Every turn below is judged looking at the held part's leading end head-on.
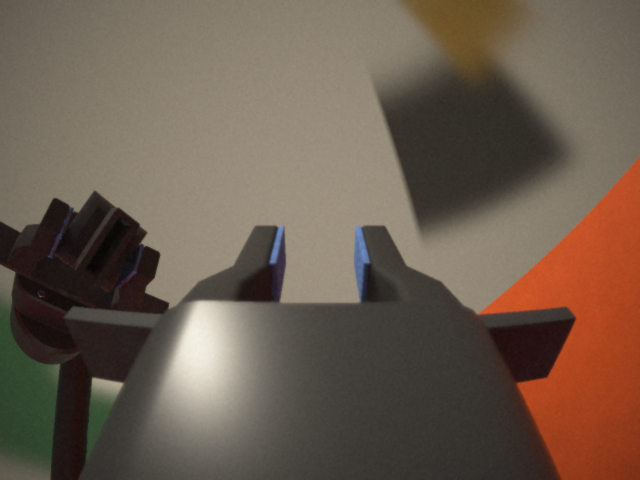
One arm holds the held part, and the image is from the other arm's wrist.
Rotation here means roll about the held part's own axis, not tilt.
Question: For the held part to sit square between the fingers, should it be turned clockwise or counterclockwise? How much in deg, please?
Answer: Counterclockwise, 10°
